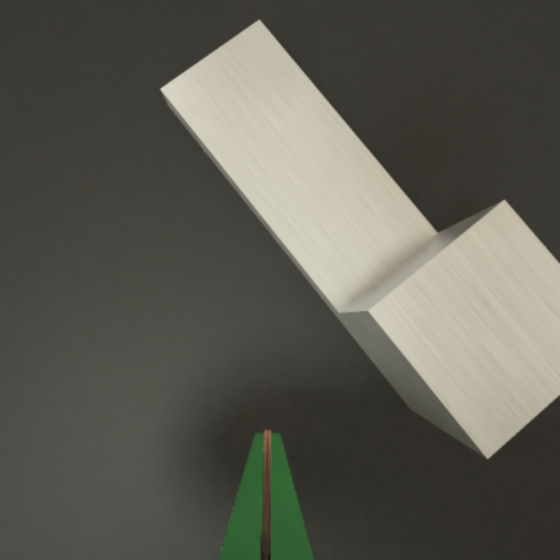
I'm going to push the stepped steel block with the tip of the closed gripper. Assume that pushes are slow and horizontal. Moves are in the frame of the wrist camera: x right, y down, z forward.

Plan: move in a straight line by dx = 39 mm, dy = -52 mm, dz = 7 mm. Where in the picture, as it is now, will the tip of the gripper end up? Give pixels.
(390, 272)

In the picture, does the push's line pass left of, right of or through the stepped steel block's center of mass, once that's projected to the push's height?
Through it

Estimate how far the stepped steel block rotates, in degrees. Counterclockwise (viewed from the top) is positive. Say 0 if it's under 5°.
0

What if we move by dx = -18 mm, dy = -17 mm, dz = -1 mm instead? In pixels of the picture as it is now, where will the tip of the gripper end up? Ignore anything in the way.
(205, 390)
